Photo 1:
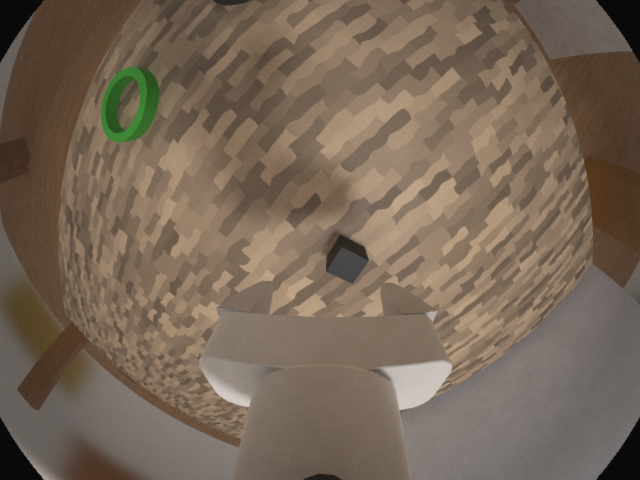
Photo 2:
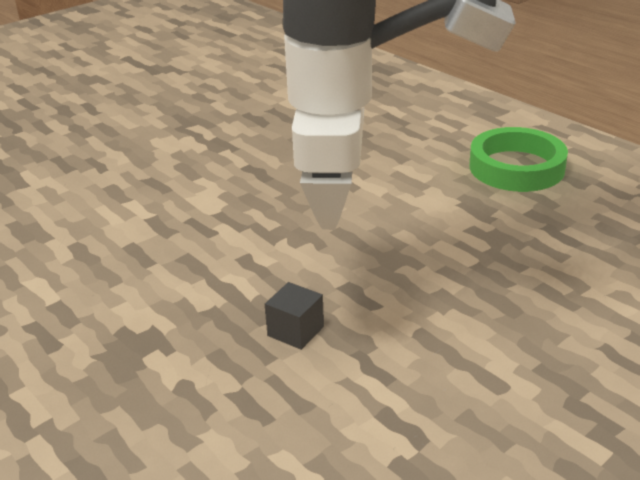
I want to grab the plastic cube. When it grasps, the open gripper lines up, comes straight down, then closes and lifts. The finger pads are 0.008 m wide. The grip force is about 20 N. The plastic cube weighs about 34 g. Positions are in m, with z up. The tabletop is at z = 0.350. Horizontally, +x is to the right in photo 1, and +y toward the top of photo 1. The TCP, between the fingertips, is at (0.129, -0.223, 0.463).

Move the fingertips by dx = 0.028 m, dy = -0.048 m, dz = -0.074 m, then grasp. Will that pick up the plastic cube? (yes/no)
no

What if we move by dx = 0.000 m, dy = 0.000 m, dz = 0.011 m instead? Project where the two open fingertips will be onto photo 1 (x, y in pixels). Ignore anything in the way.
(269, 295) and (383, 296)

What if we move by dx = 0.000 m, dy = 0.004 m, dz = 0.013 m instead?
(267, 292) and (385, 294)

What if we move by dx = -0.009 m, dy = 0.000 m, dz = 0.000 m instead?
(260, 285) and (368, 287)

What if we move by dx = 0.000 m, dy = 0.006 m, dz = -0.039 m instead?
(282, 252) and (372, 253)
